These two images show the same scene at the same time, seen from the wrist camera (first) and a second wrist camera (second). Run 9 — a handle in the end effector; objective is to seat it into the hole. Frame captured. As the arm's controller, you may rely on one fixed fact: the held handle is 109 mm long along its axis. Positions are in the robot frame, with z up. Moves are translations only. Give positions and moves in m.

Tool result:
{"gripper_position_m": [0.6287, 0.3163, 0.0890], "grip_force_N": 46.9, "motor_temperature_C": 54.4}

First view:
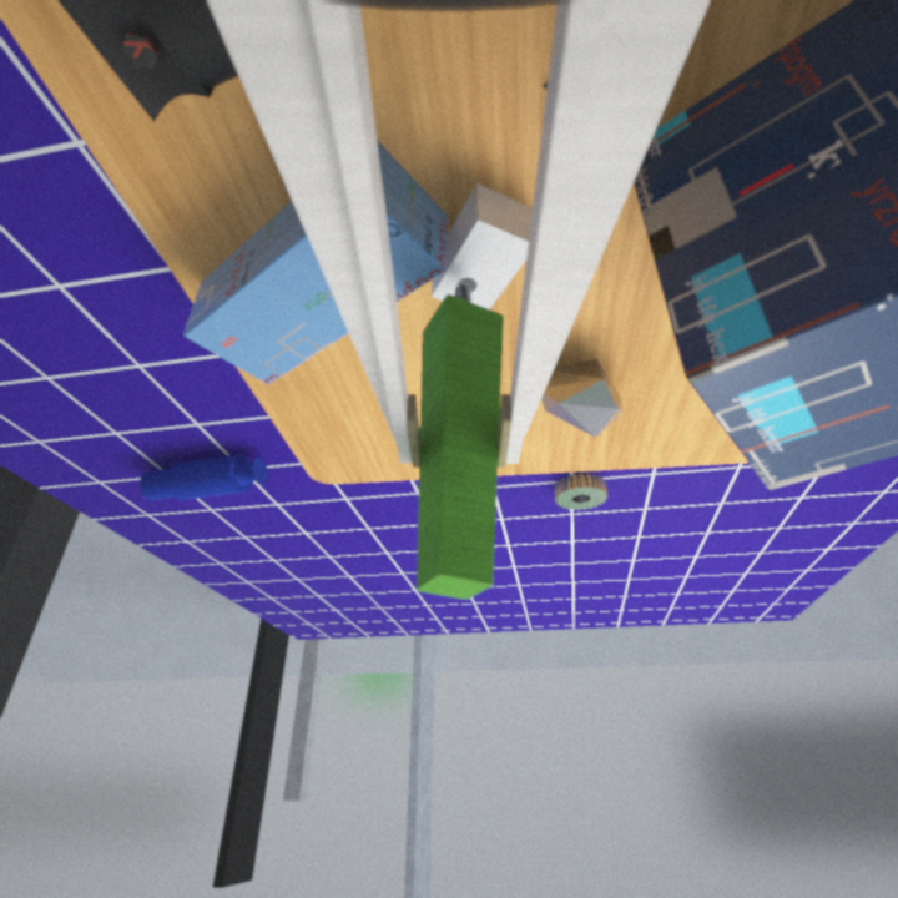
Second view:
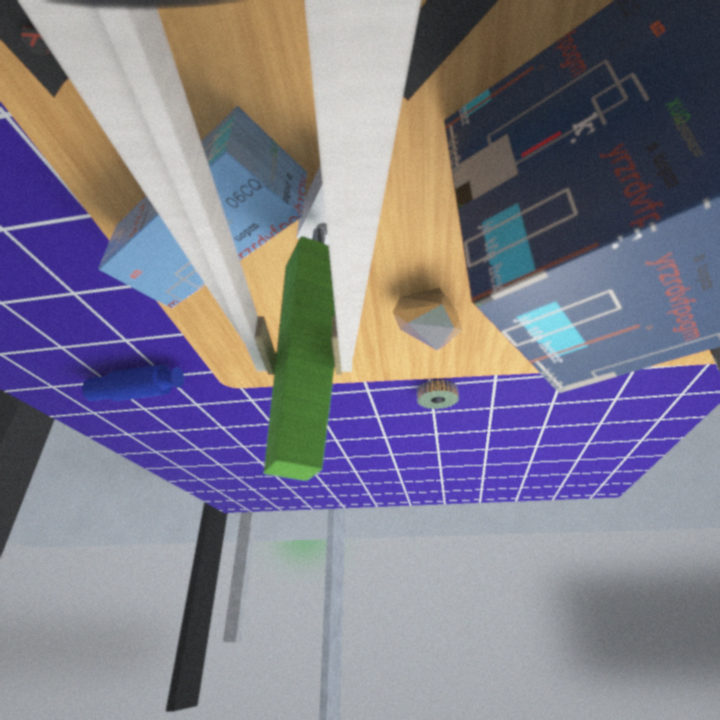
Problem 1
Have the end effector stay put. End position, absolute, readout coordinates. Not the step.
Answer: [0.6287, 0.3163, 0.0890]
